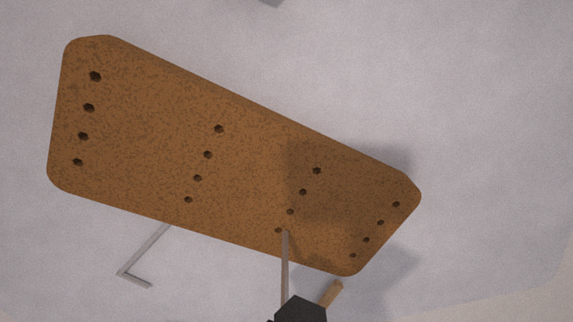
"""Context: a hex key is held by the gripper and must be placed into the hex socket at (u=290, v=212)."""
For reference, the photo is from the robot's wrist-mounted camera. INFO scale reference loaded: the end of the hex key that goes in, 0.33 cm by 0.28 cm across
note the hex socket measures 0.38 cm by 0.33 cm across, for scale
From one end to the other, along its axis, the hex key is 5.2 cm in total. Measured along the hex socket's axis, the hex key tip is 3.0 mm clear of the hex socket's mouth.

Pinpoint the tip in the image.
[285, 232]
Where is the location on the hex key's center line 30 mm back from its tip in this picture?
[284, 290]
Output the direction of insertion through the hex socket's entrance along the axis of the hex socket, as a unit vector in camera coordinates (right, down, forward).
[-0.08, -0.47, 0.88]
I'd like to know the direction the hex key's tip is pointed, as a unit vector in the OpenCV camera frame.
[0.00, -0.47, 0.88]
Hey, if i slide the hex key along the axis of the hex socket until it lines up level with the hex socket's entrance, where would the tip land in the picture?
[284, 227]
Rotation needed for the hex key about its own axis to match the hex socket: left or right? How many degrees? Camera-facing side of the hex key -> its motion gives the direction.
Can't tell exactly from this view: probably between 24 degrees left and 18 degrees right. A closer look or another angle would help.
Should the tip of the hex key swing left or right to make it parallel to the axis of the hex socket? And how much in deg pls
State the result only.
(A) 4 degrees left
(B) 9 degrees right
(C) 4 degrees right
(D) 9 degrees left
A
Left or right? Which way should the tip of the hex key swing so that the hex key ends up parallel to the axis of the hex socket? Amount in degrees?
Left, 4 degrees
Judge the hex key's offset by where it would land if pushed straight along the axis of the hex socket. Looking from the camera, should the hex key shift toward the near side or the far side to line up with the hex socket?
Near side
